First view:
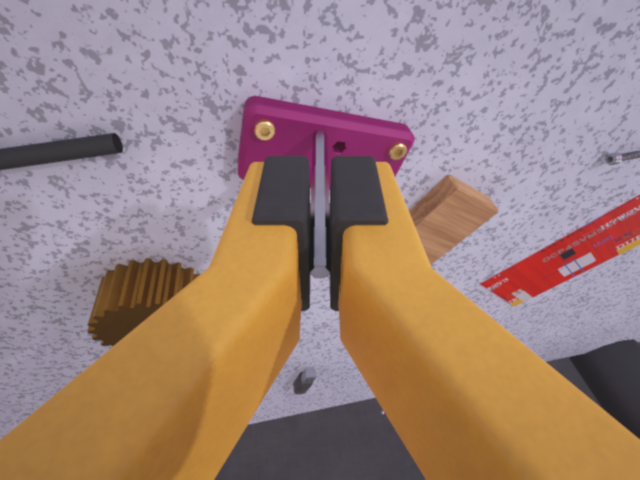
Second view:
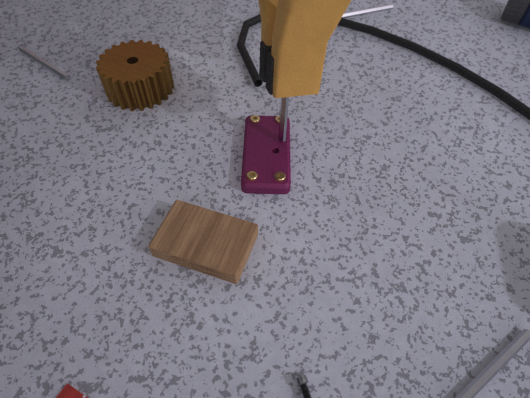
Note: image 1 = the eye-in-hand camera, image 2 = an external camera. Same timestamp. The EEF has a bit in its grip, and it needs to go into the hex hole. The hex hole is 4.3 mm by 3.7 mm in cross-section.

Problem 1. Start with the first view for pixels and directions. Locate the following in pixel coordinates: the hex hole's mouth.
(339, 147)
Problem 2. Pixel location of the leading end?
(320, 135)
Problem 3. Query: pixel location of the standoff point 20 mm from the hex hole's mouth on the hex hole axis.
(356, 192)
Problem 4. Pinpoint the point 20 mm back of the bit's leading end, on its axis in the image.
(320, 176)
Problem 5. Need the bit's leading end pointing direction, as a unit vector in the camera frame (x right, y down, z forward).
[0.00, -0.71, 0.70]
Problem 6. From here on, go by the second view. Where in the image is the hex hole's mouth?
(275, 150)
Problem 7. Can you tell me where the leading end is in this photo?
(281, 140)
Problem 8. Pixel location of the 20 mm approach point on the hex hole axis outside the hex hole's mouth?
(277, 122)
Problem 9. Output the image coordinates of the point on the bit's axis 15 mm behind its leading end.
(283, 115)
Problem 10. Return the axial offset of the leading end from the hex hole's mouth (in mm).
0
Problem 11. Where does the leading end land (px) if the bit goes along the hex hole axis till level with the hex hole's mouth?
(281, 140)
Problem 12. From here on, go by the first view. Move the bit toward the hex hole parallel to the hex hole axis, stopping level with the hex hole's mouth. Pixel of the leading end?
(319, 134)
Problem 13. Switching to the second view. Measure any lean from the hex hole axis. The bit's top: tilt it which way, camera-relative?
Toward the camera.
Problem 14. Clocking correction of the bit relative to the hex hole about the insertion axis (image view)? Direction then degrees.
CW 16 deg
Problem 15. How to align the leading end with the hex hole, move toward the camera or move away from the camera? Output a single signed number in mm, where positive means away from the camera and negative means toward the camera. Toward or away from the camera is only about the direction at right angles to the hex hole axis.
-7
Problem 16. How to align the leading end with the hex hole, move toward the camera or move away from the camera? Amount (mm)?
7 mm toward
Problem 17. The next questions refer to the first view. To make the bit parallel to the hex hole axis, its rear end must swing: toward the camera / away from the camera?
away
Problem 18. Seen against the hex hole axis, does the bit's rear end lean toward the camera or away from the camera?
toward
